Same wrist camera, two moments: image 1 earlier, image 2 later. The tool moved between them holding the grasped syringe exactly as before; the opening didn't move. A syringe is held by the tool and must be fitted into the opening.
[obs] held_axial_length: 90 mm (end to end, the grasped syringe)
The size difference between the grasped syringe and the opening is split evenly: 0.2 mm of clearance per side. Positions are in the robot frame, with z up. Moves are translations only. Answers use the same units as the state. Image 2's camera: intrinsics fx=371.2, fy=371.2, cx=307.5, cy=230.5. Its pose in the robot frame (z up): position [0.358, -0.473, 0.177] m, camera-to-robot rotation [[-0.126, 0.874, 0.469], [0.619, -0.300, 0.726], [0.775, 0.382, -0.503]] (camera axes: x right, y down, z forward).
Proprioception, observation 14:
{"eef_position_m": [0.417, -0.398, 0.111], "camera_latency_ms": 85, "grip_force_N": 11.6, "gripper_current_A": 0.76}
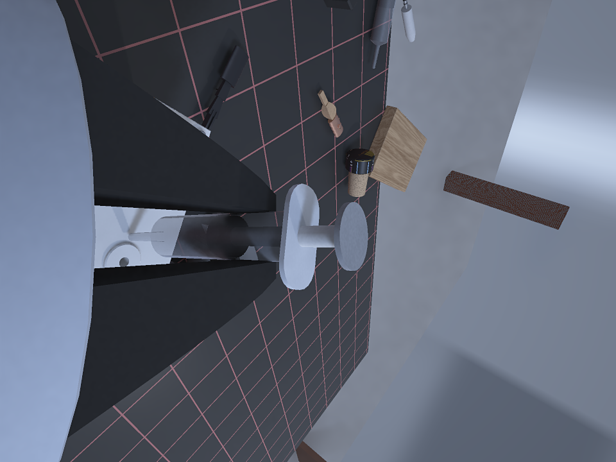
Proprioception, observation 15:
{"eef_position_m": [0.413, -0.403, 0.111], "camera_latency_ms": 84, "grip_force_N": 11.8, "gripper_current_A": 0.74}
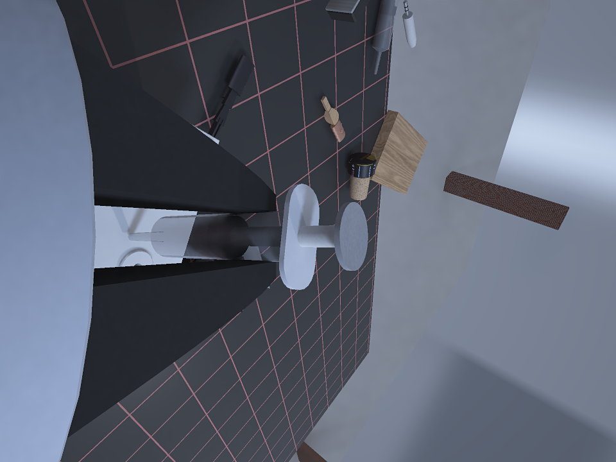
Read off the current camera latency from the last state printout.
84 ms
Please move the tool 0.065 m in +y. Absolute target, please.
[0.413, -0.338, 0.111]
